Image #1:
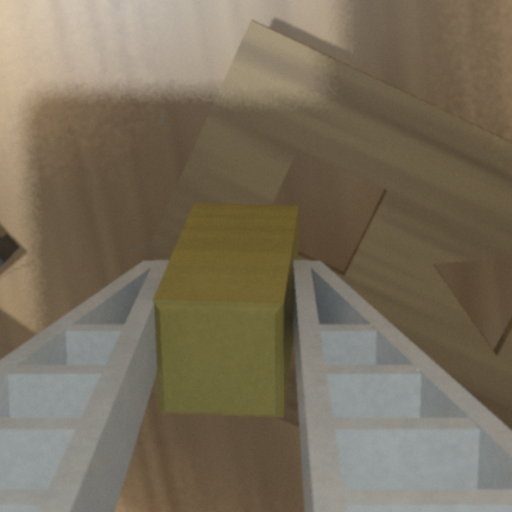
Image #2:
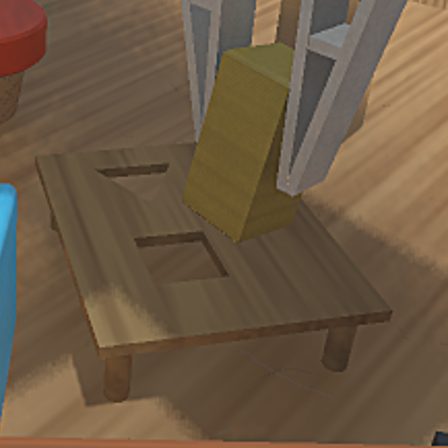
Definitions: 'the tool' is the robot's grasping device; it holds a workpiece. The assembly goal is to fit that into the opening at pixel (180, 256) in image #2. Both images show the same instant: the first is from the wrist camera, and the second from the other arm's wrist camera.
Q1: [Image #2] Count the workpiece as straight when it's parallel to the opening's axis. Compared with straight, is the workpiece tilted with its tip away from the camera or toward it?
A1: It's tilted with its tip toward the camera.

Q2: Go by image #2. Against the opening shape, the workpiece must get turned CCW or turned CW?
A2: CW

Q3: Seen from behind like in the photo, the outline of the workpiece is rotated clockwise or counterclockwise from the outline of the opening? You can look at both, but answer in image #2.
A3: counterclockwise

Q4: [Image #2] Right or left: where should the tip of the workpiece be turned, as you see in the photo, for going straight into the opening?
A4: right

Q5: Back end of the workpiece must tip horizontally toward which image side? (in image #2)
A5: Left

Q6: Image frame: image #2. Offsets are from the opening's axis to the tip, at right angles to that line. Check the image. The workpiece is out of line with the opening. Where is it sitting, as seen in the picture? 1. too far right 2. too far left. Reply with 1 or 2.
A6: 1

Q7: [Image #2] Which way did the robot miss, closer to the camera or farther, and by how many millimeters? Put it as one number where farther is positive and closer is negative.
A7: -6.1 mm

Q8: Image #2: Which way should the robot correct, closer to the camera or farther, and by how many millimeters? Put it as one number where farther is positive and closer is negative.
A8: +6.1 mm

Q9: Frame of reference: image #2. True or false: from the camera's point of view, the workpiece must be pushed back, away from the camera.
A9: True
